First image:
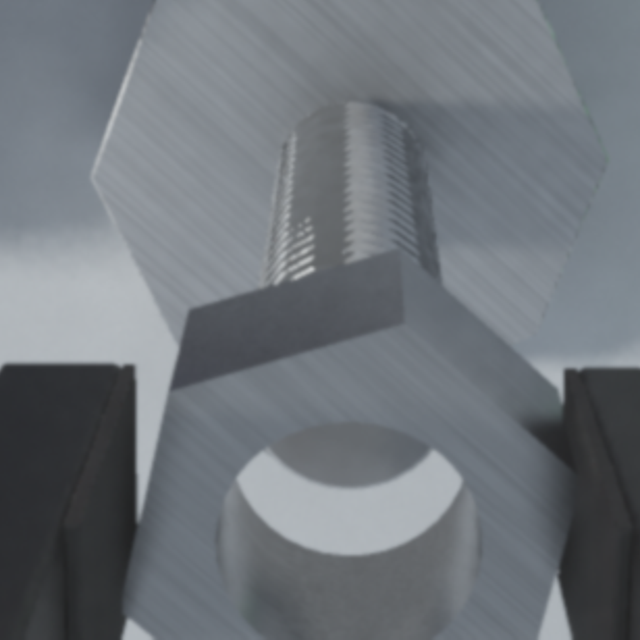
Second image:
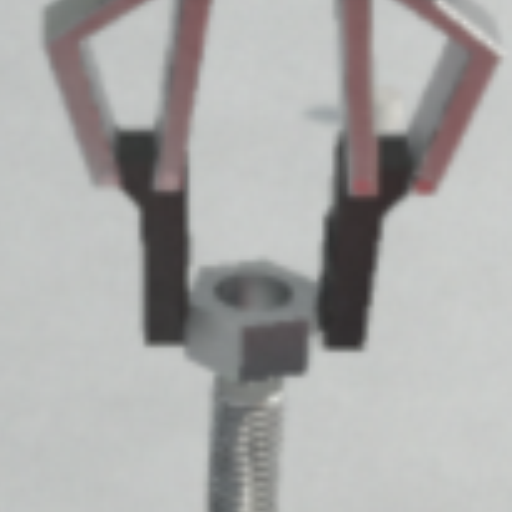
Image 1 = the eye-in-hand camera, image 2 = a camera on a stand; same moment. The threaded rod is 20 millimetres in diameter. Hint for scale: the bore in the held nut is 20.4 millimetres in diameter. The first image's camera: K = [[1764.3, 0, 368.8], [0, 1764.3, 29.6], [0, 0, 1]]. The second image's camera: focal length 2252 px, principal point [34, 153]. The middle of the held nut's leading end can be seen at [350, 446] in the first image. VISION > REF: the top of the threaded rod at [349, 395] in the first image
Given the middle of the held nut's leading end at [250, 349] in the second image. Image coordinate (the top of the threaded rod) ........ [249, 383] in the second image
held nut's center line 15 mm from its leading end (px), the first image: [349, 532]
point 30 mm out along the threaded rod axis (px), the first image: [347, 561]
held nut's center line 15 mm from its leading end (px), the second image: [253, 298]
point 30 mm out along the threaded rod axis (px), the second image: [254, 283]
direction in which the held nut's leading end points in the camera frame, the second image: [-0.01, 0.90, 0.43]
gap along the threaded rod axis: 10.4 mm
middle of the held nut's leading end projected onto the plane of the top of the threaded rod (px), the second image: [248, 383]
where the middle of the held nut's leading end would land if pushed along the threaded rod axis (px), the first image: [350, 396]
